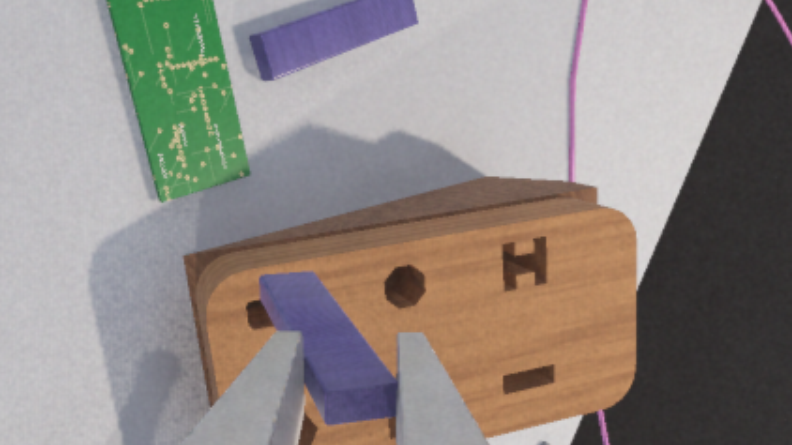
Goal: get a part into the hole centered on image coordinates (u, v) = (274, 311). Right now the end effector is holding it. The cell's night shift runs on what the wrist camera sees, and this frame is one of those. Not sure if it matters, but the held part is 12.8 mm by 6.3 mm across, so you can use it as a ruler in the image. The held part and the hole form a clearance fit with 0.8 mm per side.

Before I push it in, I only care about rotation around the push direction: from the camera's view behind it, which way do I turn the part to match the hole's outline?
Counterclockwise

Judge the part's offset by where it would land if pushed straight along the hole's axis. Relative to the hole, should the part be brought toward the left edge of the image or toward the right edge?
It should be brought toward the right edge.

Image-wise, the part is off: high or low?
High

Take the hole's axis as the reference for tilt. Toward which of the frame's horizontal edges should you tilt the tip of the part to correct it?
Toward the bottom edge

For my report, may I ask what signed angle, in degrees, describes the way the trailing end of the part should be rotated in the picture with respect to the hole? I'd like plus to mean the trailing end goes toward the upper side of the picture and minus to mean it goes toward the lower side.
+5°
